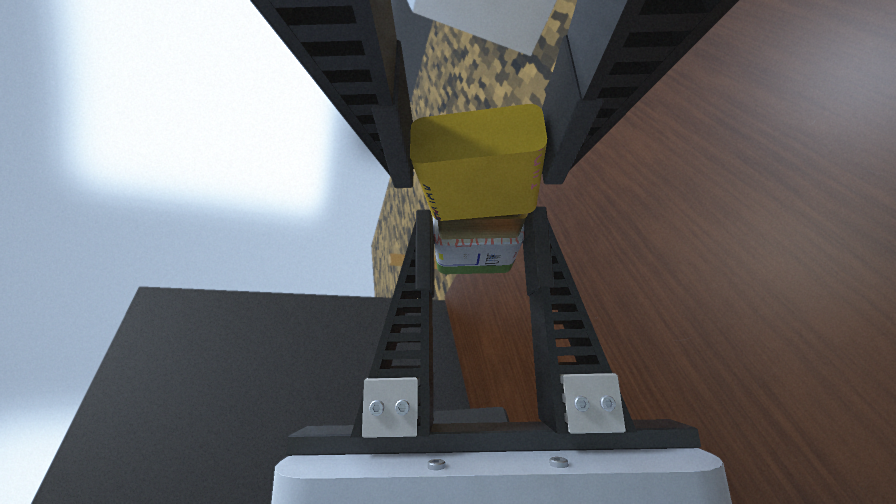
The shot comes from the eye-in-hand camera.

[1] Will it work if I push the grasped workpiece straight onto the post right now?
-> Not yet. Tilt the grasped workpiece's rear end 8 deg to the right, pivoting on its leading end. Then slide it straight on.
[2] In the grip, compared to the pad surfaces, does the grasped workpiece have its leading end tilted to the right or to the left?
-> right
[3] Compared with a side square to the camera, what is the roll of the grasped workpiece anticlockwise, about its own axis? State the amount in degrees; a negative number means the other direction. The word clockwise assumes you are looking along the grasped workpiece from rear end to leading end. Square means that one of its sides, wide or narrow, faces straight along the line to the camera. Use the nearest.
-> -2
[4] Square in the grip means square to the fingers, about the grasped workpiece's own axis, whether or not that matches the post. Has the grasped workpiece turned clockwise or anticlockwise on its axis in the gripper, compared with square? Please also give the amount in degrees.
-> 0 deg
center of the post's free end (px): (481, 204)
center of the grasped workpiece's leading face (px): (482, 197)
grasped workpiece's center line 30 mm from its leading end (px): (476, 138)
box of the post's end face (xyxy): [437, 188, 528, 220]
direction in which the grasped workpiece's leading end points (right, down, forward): [0.15, 0.39, 0.91]
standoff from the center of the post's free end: 4.9 mm
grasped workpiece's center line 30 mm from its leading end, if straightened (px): (490, 139)
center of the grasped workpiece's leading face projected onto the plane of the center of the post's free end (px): (481, 204)
